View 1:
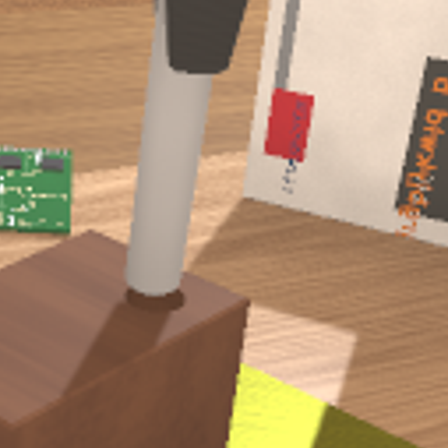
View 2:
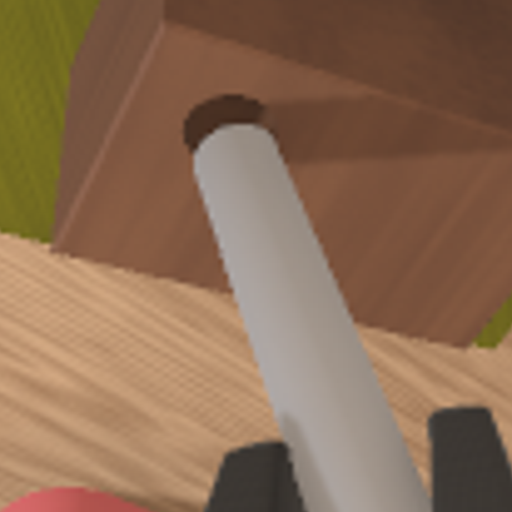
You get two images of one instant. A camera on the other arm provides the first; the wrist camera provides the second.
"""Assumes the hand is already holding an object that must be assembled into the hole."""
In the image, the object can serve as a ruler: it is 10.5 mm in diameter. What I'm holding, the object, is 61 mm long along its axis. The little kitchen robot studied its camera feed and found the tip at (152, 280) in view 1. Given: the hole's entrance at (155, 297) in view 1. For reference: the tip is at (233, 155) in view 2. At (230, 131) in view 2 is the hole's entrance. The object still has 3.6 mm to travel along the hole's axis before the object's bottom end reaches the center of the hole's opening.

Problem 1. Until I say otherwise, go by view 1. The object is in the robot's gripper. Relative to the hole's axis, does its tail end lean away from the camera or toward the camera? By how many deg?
toward, 11°
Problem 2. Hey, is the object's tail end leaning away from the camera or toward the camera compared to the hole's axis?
toward
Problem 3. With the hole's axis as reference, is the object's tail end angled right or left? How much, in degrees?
right, 1°
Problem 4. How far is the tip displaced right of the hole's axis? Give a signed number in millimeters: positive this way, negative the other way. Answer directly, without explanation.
-1
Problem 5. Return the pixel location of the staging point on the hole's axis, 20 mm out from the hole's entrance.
(165, 199)
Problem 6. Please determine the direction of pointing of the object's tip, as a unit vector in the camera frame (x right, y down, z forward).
[-0.04, 0.67, 0.74]
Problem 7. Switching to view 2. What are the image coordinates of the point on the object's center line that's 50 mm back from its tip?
(360, 485)
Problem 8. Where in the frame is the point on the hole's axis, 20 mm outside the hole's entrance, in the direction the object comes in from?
(237, 247)
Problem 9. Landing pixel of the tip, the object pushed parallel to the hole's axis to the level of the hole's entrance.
(232, 136)
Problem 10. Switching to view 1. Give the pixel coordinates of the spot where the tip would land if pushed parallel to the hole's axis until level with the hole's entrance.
(150, 297)
